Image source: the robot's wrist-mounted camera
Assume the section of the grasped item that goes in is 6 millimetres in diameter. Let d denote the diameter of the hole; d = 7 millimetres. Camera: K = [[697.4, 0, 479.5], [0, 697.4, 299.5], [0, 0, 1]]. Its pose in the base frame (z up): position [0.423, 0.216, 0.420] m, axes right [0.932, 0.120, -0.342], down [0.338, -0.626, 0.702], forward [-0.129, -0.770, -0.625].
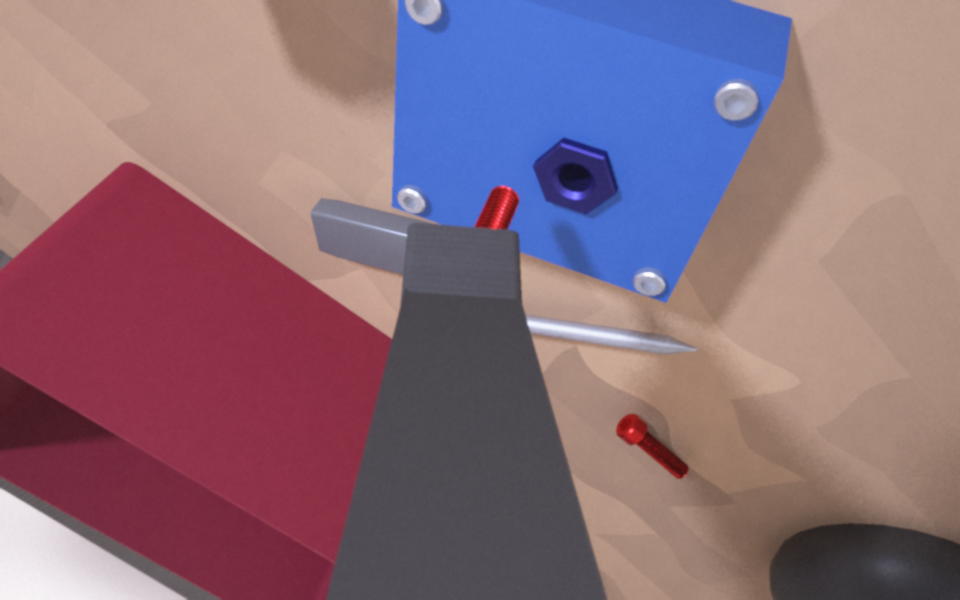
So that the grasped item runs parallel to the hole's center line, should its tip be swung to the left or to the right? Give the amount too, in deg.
right, 2°
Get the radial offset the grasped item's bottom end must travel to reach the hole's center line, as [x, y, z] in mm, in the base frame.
[10.7, -0.7, 0.0]
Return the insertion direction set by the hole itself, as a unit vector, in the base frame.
[0.00, 0.00, -1.00]
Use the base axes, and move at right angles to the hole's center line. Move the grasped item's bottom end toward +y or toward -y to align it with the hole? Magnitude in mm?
-y, 0.7 mm
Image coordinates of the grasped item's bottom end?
(505,197)
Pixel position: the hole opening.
(573,181)
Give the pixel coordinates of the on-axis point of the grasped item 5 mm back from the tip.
(497,214)
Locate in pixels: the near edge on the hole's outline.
(579,168)
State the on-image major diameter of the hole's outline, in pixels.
35 px
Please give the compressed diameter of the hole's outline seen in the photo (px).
27 px
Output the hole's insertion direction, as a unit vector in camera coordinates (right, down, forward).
[0.34, -0.70, 0.62]
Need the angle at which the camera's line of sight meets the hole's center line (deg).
39°
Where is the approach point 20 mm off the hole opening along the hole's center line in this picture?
(544,247)
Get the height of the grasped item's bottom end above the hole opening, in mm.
11.5 mm
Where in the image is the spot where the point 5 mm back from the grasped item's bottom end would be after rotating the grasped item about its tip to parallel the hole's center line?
(496,213)
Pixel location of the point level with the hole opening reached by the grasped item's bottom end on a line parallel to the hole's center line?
(523,161)
